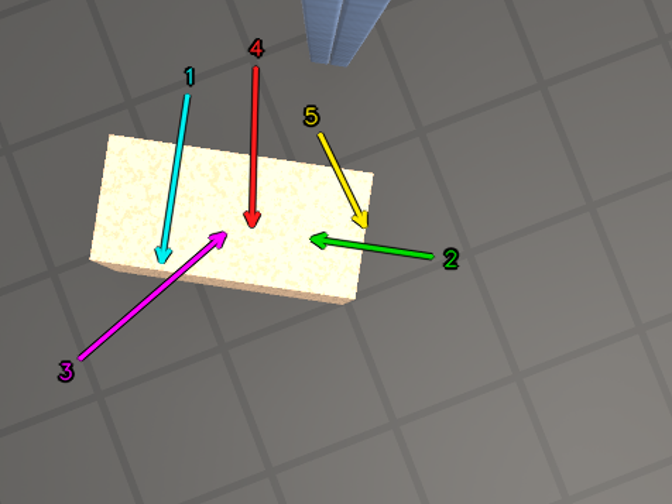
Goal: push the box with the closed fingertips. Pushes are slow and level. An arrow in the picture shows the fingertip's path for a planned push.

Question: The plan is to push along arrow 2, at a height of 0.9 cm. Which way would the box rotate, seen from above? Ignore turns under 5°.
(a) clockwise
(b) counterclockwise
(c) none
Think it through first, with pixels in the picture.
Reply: The push goes from (431, 256) to (313, 239).
In the picture, it goes mostly left.
The center of mass is at (234, 226).
The push's line passes through the center of mass.
Pushing left, through the center of mass, slides it with almost no turn.
Answer: c
